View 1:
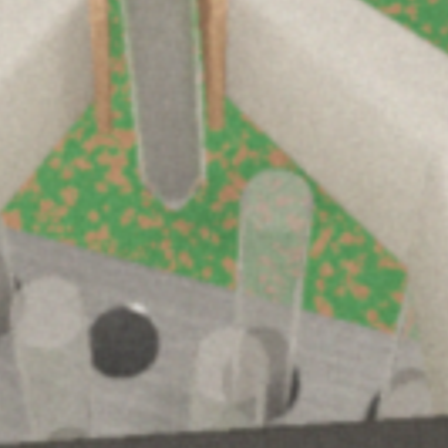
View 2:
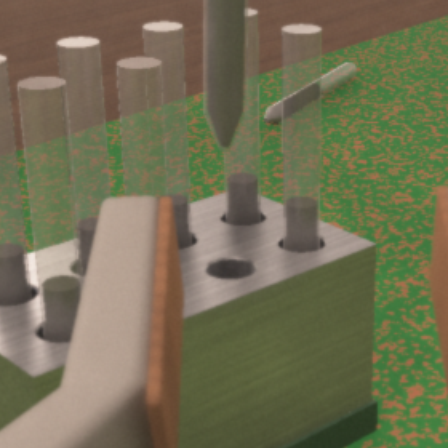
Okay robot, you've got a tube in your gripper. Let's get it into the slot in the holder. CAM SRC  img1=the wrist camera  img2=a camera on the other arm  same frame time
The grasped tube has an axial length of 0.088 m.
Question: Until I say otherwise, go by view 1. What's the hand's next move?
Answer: Tilt the tube's rear end 2° to the right, pivoting on its tip. Shift the tube 8.0 mm to the left and 4.2 mm nearer to the camera. Then guide it straight in.
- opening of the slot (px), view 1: (122, 340)
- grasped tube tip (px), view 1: (176, 202)
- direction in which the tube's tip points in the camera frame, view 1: [0.04, 0.70, 0.71]
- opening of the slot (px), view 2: (231, 267)
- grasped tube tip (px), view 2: (225, 150)
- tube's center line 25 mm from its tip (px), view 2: (226, 22)
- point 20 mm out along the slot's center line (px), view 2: (228, 180)
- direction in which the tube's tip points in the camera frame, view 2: [-0.05, 0.92, 0.39]
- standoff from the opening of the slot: 29.7 mm
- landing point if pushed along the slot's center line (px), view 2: (228, 286)
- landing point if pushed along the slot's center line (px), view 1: (177, 309)

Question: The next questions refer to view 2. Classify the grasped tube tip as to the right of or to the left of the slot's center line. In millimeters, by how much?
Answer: left, 0.6 mm
